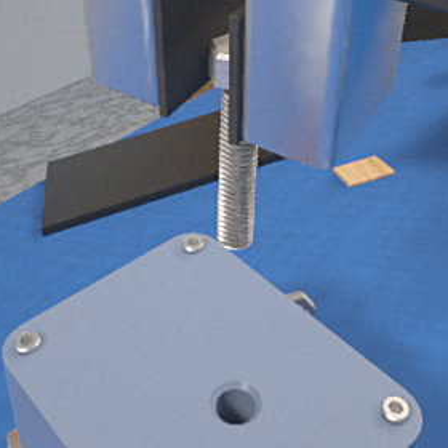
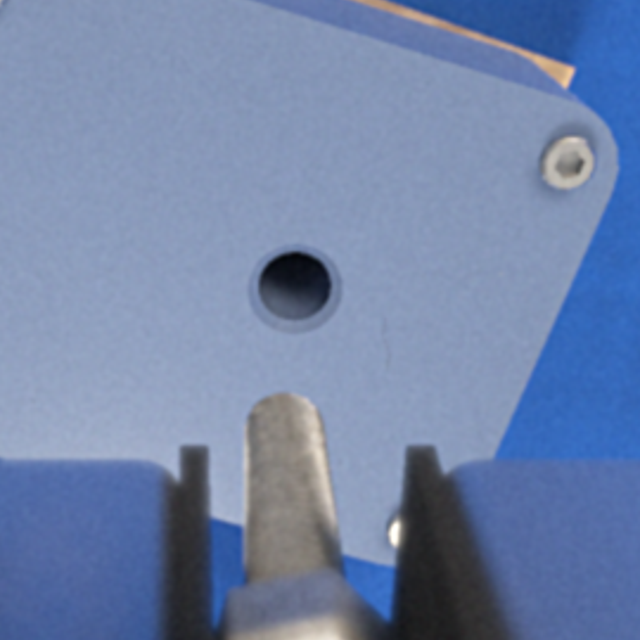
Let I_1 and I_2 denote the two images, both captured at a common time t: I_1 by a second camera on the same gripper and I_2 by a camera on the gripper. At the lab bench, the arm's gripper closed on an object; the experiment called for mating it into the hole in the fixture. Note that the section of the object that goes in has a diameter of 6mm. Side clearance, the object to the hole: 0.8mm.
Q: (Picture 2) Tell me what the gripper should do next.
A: Tilt the object's back end 2.5° farther from the camera, pivoting on its tip. Shift the object 2.0 mm right and 2.5 mm farther from the camera. Then slide it straight in.
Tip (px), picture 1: (234, 239)
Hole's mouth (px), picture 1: (235, 402)
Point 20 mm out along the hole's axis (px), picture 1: (237, 326)
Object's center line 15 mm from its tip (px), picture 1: (238, 162)
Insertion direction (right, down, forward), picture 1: [-0.01, 0.88, 0.47]
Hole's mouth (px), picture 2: (295, 289)
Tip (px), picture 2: (283, 427)
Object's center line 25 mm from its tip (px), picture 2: (296, 603)
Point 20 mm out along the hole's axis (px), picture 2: (303, 367)
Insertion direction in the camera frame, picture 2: [0.04, -0.40, 0.91]
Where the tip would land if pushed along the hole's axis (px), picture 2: (273, 268)
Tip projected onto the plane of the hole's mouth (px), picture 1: (231, 388)
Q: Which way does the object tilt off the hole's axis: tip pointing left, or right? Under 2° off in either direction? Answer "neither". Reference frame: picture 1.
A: neither
